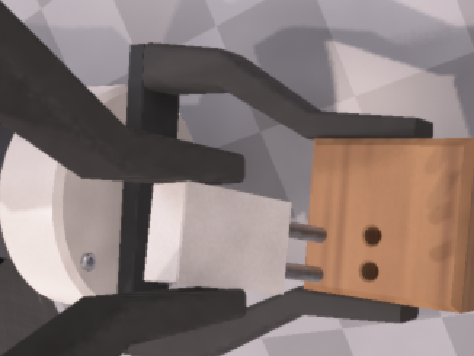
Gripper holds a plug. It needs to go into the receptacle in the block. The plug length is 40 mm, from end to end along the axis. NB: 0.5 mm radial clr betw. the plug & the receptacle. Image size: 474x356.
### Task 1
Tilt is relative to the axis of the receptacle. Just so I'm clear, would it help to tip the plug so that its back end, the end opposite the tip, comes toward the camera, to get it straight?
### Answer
Yes
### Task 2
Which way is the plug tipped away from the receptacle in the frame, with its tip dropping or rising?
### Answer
dropping
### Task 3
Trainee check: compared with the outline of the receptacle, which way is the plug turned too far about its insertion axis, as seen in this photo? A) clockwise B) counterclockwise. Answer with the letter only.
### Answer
B
